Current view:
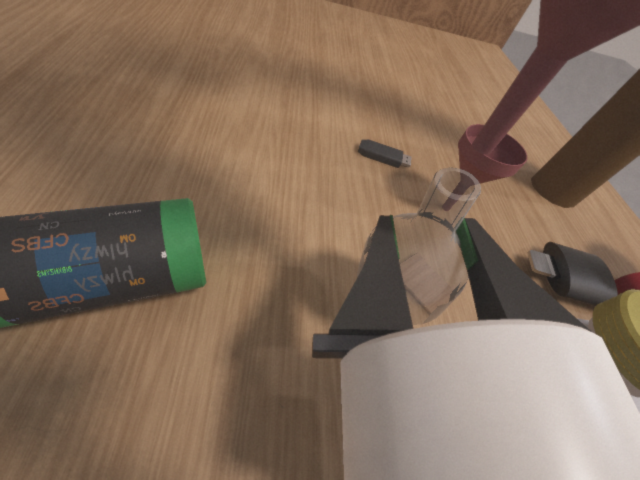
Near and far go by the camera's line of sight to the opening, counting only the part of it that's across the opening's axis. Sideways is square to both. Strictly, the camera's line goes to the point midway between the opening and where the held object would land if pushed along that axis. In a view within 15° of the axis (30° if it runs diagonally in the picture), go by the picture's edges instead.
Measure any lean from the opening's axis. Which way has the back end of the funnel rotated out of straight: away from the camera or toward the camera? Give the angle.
Away from the camera, 5°
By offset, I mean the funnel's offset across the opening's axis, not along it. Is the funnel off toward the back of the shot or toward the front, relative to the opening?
Toward the back
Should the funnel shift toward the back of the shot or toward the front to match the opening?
Toward the front
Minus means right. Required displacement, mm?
1.2 mm
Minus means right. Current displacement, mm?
-1.2 mm
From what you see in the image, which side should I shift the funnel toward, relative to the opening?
The left
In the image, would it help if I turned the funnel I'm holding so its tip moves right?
Yes
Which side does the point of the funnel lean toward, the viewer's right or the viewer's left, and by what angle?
The viewer's left, 7°
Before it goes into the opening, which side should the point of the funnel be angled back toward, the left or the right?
It should be angled back toward the right.
